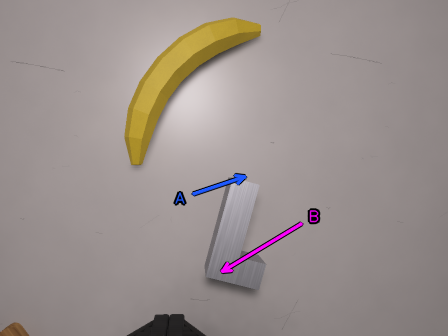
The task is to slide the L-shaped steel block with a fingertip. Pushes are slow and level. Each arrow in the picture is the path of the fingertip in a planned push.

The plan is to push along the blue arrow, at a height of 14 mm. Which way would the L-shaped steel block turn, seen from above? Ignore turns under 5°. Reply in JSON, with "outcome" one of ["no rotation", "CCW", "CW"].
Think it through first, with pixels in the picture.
The push goes from (193, 193) to (244, 176).
In the picture, it goes mostly right.
The center of mass is at (233, 236).
The push's line passes above the center of mass.
Pushing right, above the center of mass, turns it clockwise.
Answer: {"outcome": "CW"}
